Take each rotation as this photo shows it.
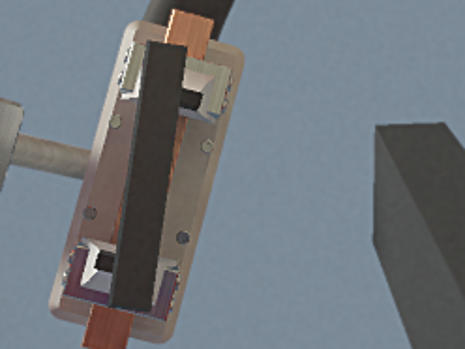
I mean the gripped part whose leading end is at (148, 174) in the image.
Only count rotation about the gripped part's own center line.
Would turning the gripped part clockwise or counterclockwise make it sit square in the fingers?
Clockwise
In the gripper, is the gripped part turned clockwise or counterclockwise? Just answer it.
Counterclockwise
